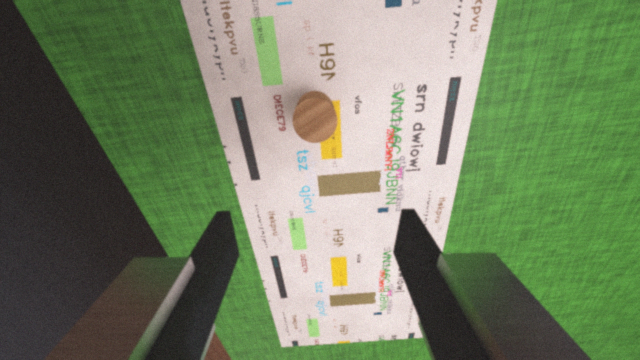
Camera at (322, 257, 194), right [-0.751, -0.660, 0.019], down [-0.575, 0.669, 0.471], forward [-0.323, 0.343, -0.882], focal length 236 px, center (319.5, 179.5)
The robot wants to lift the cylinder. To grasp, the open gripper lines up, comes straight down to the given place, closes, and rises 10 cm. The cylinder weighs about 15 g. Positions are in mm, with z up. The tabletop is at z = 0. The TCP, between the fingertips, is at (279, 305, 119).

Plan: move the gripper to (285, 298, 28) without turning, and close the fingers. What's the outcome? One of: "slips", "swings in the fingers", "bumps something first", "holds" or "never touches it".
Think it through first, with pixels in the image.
Open fingertips: (270, 140) and (361, 139)
Their height above the table: 28 mm
Way in: clear.
The fingers overlap it by 6 mm from their tips.
Width at the pads: 29 mm
Once gripped, the pads press on it about 10° from head-on.
Weight: about 15 g
Center of mass: (314, 115), 10 mm horizontally from the middle of where it's gripped
The pads can hold that.
Answer: holds

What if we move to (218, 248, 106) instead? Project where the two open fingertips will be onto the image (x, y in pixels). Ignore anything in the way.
(428, 208) and (571, 206)

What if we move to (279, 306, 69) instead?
(259, 177) and (370, 176)

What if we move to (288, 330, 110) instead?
(196, 243) and (338, 241)

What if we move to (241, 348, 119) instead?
(254, 318) and (380, 316)
